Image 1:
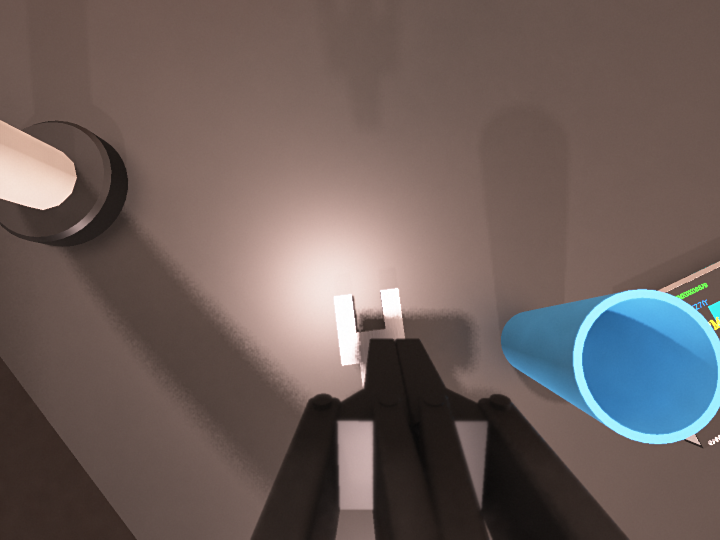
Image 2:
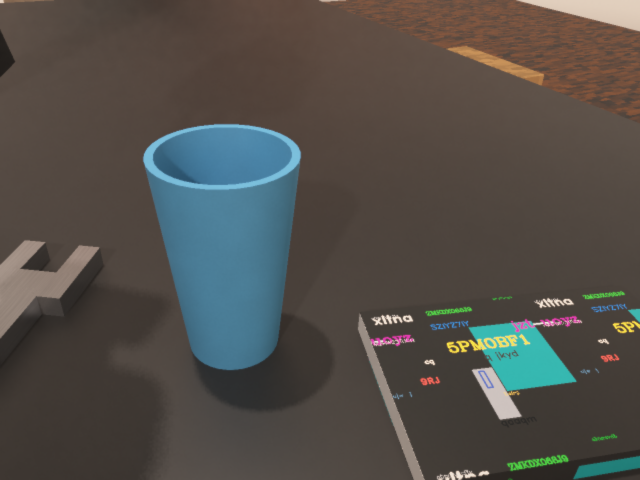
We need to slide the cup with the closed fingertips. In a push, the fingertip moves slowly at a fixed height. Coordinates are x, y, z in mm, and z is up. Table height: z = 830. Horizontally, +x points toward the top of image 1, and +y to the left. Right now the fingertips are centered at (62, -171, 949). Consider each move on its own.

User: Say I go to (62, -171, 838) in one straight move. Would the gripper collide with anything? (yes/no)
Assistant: yes

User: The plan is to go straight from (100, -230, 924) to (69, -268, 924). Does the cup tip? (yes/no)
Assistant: yes

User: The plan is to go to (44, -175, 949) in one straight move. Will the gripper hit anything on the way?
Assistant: No.
